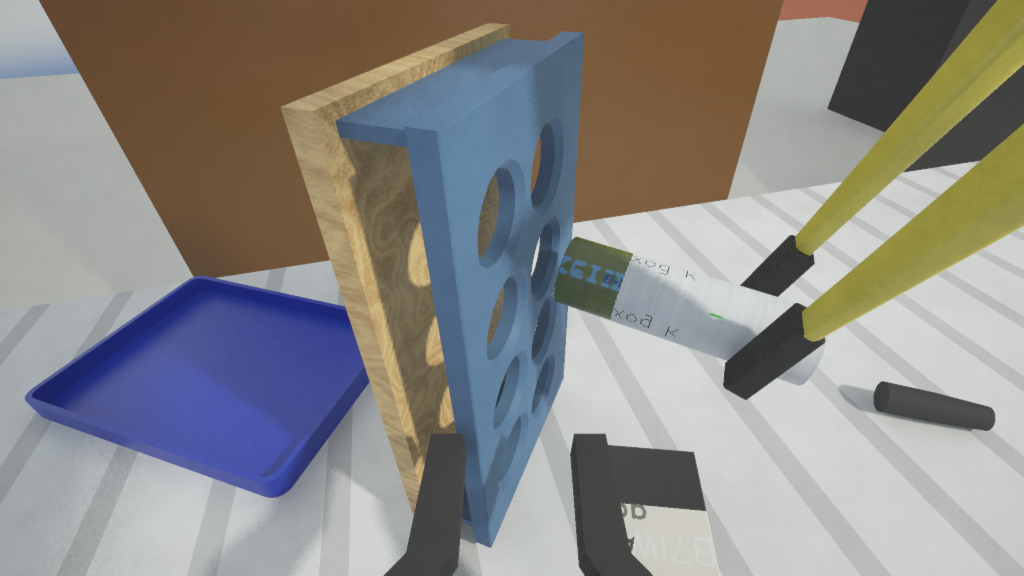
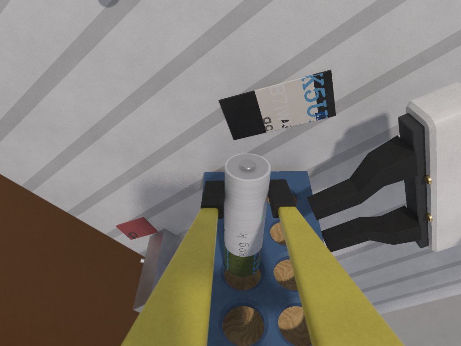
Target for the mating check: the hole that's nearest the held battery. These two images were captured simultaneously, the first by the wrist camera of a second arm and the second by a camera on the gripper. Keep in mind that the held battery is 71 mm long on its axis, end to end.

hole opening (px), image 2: [242, 270]

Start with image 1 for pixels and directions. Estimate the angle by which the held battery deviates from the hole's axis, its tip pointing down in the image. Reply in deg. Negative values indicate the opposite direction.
-6
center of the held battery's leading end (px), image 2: [242, 261]
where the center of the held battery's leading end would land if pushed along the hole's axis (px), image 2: [242, 267]
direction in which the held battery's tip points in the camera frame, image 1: [-0.91, -0.31, 0.27]

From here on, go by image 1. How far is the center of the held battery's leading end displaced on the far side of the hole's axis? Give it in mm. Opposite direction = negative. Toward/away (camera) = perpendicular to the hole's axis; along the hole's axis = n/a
1.5

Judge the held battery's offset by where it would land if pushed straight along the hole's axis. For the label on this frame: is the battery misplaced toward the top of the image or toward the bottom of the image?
Bottom

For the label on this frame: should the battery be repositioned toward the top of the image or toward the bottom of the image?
Top
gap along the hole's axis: 6.1 mm
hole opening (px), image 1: [546, 259]
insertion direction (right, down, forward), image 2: [0.02, 0.72, 0.69]
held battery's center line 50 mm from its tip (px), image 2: [245, 198]
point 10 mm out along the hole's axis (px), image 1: [577, 265]

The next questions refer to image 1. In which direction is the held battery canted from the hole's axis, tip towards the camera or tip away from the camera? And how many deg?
towards, 2°
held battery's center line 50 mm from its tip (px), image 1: [734, 323]
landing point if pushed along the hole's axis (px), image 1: [546, 264]
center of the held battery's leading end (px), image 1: [565, 268]

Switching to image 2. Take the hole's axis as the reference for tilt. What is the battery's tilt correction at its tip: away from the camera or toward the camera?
The tip needs 6° away from the camera.

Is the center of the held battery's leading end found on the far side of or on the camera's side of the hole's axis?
far side

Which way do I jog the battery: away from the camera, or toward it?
toward
